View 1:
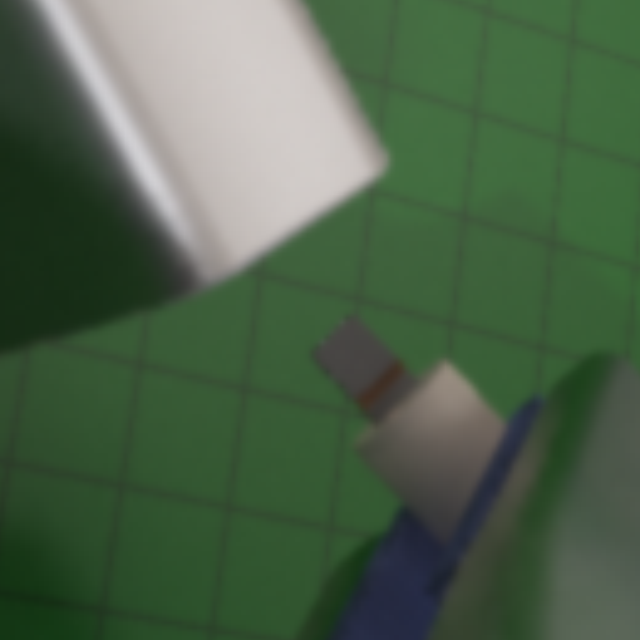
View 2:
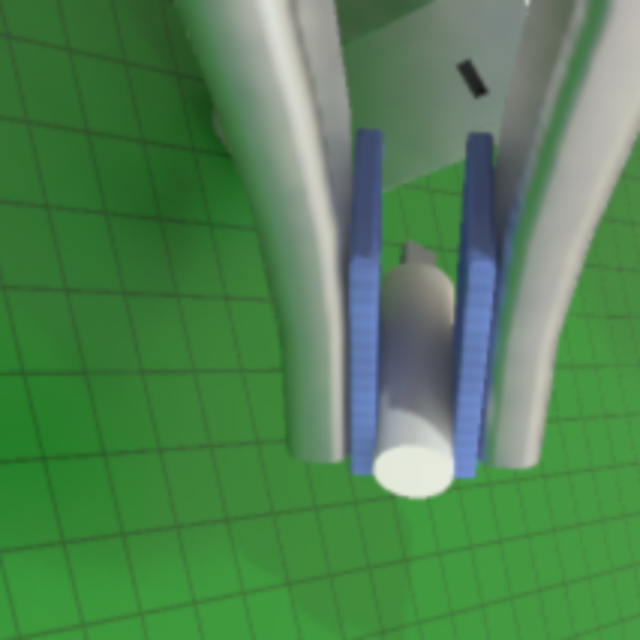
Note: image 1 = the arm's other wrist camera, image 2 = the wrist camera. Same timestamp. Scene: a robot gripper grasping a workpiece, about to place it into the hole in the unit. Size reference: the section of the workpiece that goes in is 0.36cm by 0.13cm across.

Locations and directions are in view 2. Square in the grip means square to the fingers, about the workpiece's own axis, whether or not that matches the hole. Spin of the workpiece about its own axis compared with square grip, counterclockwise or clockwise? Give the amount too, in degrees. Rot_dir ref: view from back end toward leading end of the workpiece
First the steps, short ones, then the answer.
Across its leading end, its midline runs from (403, 242) to (432, 257)
Square in the fingers, that would run from (401, 249) to (434, 250)
So it's rolled about 31° clockwise
=> clockwise, 31°
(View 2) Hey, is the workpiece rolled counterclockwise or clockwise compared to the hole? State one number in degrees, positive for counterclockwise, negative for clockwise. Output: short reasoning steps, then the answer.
Across its leading end, its midline runs from (403, 242) to (432, 257)
Matched to the hole, that would run from (408, 238) to (427, 261)
So it's rolled about 24° counterclockwise
=> 24
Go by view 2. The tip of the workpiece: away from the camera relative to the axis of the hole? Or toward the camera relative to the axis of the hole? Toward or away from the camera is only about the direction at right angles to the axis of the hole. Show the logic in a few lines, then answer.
View 2: leading end at (418, 250), hole at (472, 79)
View 1: leading end at (331, 333), hole at (224, 249)
Let g be the gap along the axis, d the offset away from view 2's camera, and s the offset to the right in view 2
s ≈ 1.6 mm
In view 2 it looks 17.2 mm out along the axis: 0.58 g + 0.82 d - 0.01 s = 17.2
In view 1 it looks 7.6 mm out along the axis: 0.99 g - 0.13 d + 0.01 s = 7.6
Solving: g = 9.5 mm, d = 14.3 mm
=> away
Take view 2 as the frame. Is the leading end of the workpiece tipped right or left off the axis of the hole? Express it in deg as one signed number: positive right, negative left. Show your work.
Leading end at (418, 250)
30 mm back along its center line: (413, 467)
If it were straight, that would be at (335, 451)
The difference has a component of 78.0 px right
At about 10.51 px/mm, that's 78.0 / 10.51 = 7.4 mm
Its back end leans asin(7.4 / 30) = 14° that way, so its leading end points left
=> -14
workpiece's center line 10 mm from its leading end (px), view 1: (442, 450)
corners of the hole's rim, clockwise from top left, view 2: (455, 65), (469, 58), (489, 93), (475, 99)
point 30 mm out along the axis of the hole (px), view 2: (391, 272)
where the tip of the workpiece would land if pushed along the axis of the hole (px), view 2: (441, 194)
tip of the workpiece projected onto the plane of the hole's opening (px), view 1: (256, 197)
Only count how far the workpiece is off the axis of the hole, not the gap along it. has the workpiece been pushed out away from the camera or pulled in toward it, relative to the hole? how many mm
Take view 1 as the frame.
pushed out away from the camera, 14.1 mm
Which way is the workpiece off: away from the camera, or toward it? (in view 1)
away
